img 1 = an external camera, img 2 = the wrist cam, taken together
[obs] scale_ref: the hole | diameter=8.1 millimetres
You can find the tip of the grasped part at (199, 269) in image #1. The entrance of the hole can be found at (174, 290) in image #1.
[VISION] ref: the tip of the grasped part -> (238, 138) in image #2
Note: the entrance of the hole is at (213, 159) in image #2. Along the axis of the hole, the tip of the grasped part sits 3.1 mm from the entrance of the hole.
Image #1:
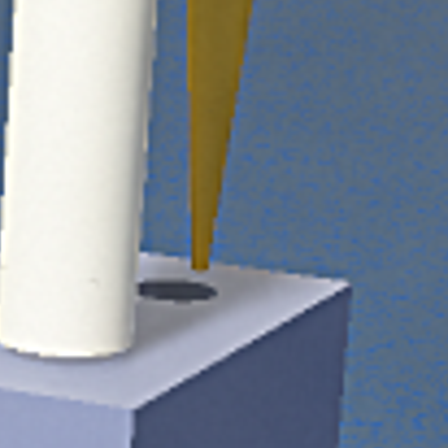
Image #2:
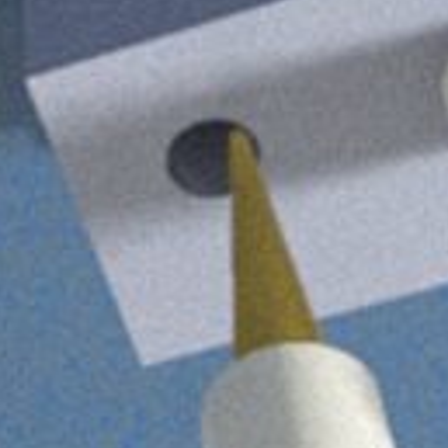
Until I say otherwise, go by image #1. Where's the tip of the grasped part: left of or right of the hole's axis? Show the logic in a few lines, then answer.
Tip at (199, 269), hole at (174, 290)
Gap along the axis ≈ 3.1 mm
Pushed straight in, it lands at (196, 301)
Its miss has a component of 23.8 px right
Scale that way ≈ 11.01 px/mm
Offset = 23.8 / 11.01 = 2.2 mm
Answer: Right

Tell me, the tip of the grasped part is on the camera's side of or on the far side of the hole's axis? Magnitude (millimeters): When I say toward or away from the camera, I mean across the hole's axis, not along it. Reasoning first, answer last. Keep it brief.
Image #1: tip at (199, 269), hole at (174, 290)
Image #2: tip at (238, 138), hole at (213, 159)
Let g be the gap along the axis, d the offset away from image #1's camera, and s the offset to the right in image #1
s ≈ 2.2 mm
In image #1 it looks 2.1 mm out along the axis: 0.97 g + 0.24 d = 2.1
In image #2 it looks 2.3 mm across the axis (right is positive): -0.87 d - 0.49 s = 2.3
Solving: g = 3.1 mm, d = -3.9 mm
Answer: Camera's side, 3.9 mm
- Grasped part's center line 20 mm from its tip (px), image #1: (215, 54)
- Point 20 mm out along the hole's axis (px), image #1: (189, 78)
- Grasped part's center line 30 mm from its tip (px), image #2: (283, 376)
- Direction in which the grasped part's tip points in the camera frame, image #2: [-0.01, -0.59, 0.80]
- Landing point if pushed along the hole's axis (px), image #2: (234, 118)
